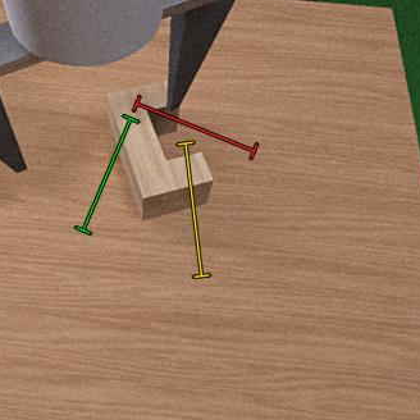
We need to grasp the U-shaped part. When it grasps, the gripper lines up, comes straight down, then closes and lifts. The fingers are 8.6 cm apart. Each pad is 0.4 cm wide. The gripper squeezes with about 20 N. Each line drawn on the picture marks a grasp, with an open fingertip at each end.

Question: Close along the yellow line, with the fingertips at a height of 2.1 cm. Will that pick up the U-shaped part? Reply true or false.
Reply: true
